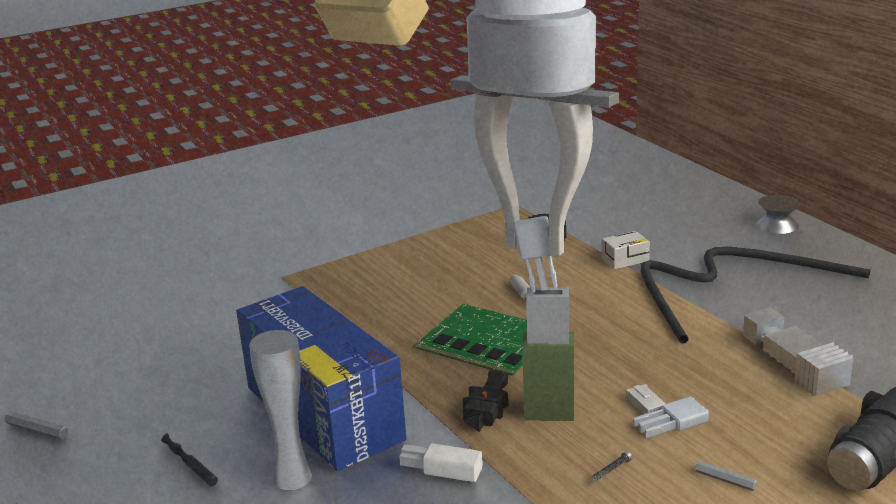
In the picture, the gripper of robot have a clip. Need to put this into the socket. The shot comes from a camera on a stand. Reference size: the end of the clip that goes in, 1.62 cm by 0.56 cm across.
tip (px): (545, 289)
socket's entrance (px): (547, 292)
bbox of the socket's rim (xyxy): [532, 289, 562, 294]
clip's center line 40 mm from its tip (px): (531, 224)
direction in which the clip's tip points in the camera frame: [0.22, 0.94, 0.25]
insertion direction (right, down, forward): [0.04, 0.93, 0.36]
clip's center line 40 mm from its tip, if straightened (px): (544, 225)
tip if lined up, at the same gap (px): (547, 288)
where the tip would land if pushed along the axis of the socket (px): (545, 293)

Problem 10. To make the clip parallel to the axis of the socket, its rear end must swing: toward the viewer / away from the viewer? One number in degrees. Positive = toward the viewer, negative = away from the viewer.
+5.5

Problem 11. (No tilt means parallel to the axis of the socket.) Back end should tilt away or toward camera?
toward

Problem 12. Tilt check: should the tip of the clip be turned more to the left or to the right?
left

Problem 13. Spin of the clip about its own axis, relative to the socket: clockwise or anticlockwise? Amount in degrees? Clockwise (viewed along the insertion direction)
clockwise, 2.9 degrees

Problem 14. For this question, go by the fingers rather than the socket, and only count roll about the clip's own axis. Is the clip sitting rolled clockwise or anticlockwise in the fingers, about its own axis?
anticlockwise

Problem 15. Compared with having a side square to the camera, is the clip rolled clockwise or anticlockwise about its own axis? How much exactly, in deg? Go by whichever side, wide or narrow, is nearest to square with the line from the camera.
clockwise, 8.5 degrees

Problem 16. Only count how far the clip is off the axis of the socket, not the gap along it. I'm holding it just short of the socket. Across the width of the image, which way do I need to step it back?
To the right.

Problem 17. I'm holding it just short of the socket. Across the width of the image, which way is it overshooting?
To the left.
